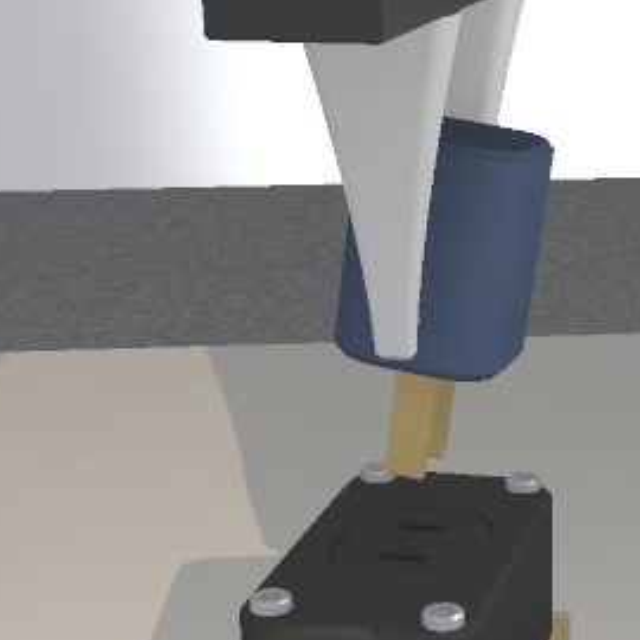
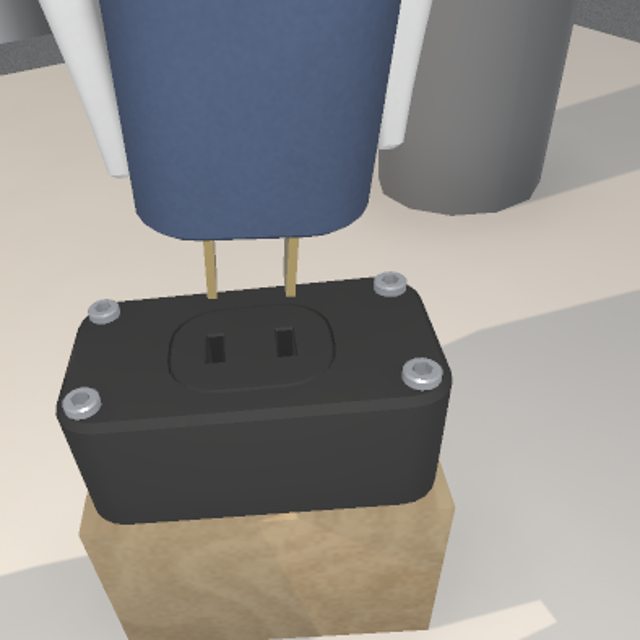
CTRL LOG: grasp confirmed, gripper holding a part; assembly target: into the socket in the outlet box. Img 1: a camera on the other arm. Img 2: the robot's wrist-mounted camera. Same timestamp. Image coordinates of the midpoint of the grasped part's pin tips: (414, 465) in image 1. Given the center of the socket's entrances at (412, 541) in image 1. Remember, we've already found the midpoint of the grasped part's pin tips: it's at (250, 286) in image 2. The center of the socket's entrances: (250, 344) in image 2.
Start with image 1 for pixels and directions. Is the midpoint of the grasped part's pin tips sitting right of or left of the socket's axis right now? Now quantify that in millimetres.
Right, 1 mm
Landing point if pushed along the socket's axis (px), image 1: (417, 538)

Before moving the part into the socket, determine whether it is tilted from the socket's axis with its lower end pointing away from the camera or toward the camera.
Toward

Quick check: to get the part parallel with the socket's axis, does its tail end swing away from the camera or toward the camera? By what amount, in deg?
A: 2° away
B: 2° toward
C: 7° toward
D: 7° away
B
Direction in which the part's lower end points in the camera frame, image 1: [-0.15, 0.92, 0.36]

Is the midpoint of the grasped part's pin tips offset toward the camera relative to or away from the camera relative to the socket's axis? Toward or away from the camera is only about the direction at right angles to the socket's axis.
Away

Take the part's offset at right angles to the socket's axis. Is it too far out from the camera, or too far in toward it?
Too far out from the camera, 1 mm.
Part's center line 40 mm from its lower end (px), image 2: (248, 24)
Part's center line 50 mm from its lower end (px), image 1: (458, 146)
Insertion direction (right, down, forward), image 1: [0.00, 0.91, 0.41]

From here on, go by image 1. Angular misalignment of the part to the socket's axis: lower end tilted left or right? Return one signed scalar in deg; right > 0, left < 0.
-9

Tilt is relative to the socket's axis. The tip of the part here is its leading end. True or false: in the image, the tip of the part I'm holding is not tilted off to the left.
False
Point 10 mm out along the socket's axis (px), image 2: (245, 298)
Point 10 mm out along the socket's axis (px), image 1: (410, 483)
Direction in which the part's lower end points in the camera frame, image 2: [0.03, 0.63, 0.78]
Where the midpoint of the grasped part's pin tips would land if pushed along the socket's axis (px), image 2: (256, 345)

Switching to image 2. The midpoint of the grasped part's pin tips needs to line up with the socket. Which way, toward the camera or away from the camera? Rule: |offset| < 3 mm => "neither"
neither
